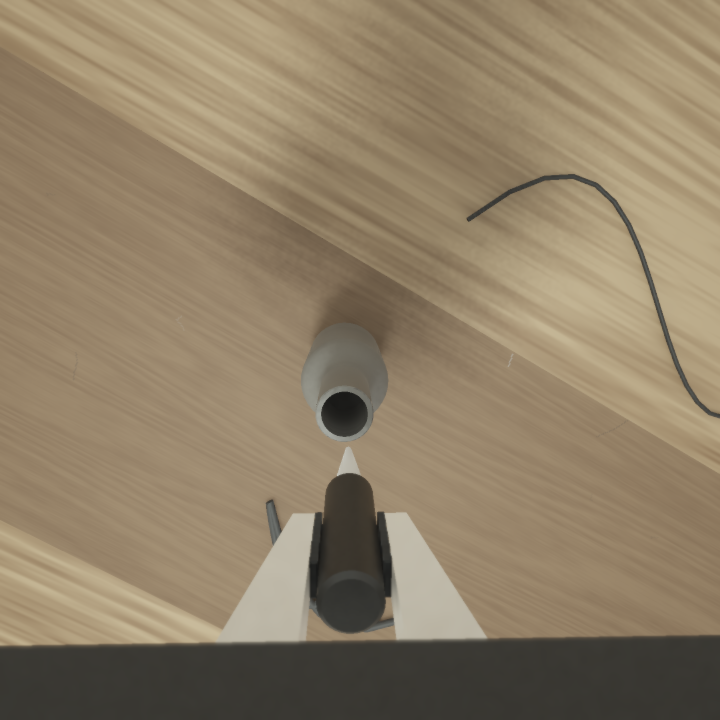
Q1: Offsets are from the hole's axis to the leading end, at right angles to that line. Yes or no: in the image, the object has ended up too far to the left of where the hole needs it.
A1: No
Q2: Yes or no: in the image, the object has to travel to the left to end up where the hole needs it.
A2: Yes
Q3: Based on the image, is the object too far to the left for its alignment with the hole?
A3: No
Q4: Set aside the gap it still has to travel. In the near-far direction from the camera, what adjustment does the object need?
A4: Move it nearer the camera.
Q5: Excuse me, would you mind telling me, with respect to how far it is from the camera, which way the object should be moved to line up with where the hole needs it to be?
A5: Nearer the camera
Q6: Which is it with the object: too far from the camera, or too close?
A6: Too far from the camera, 9.5 mm.
